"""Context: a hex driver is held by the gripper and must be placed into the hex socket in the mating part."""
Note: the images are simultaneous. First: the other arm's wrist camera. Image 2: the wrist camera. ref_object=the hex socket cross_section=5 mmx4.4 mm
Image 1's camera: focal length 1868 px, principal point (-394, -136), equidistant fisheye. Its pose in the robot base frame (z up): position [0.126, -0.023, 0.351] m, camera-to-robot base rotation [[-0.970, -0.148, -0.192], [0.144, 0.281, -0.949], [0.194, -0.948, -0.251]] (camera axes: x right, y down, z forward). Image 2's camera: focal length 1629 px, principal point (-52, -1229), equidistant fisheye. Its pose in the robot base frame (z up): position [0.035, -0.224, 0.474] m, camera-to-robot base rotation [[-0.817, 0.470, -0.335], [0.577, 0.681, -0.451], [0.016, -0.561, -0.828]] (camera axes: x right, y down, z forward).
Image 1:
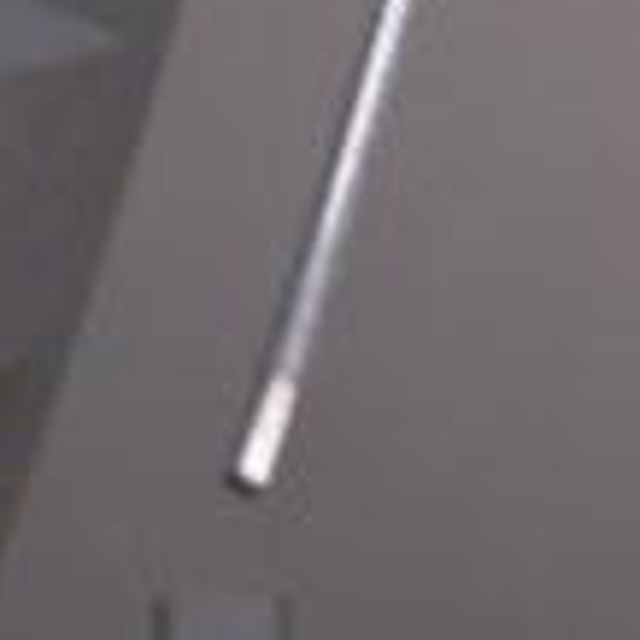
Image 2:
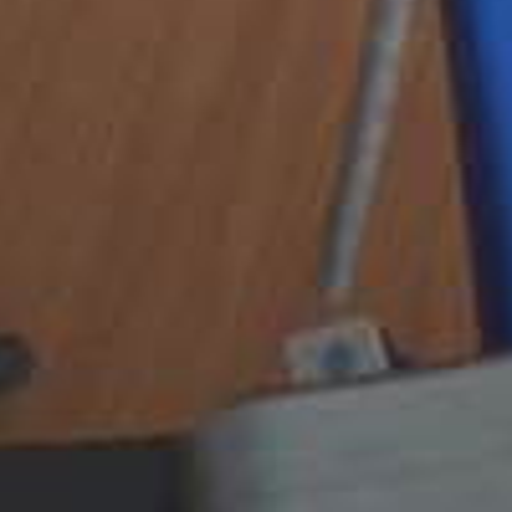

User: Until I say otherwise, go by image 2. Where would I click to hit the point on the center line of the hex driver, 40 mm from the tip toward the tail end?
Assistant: (377, 79)

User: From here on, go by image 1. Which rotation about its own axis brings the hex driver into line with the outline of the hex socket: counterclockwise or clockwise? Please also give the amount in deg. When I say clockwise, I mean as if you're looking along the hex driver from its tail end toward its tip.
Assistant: Hard to tell from this view: somewhere between 35° clockwise and 5° counterclockwise. I'd look again from closer, or from another side.

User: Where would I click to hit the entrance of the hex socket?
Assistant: (223, 597)

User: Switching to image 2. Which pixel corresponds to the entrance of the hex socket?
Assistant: (334, 359)

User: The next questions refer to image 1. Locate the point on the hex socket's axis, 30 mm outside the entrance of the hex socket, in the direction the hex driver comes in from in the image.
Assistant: (225, 230)

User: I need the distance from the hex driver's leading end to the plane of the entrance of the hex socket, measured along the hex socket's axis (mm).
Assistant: 9.5 mm

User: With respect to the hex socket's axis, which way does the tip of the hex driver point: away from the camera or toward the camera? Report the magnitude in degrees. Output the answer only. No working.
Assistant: toward, 25°

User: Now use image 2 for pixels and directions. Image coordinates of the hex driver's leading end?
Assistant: (328, 290)

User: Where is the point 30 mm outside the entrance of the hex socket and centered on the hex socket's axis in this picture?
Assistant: (289, 327)

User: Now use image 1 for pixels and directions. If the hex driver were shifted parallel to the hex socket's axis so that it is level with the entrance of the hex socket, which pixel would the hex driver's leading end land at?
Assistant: (239, 596)

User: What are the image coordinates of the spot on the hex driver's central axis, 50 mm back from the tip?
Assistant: (381, 54)

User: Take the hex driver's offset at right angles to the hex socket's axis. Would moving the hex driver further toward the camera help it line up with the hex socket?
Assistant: Yes

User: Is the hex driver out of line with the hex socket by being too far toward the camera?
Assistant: No

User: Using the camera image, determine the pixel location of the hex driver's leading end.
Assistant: (241, 485)

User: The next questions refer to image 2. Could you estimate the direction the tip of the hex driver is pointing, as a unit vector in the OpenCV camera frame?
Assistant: [-0.01, 1.00, 0.01]

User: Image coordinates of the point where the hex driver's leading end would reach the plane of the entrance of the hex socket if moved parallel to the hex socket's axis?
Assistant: (340, 301)

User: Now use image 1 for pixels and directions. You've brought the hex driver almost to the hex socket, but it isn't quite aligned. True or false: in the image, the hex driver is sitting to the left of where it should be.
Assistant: False

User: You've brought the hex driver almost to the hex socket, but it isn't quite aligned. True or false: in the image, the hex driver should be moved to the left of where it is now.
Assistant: True

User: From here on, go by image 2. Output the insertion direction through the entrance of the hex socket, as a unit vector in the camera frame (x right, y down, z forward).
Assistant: [0.34, 0.86, 0.39]

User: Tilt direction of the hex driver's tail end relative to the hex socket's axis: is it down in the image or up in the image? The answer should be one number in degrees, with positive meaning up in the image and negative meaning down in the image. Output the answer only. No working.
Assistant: 23

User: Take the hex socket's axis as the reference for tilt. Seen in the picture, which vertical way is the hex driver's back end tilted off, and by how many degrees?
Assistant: Up, 23°
